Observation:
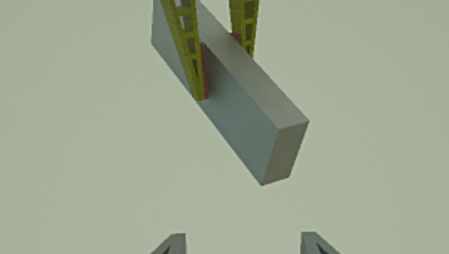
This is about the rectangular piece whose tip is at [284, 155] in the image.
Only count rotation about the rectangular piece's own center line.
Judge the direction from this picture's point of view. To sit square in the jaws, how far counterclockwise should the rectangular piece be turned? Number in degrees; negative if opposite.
4.0
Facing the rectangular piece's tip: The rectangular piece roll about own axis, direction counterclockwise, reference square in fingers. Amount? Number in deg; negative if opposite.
-4.0
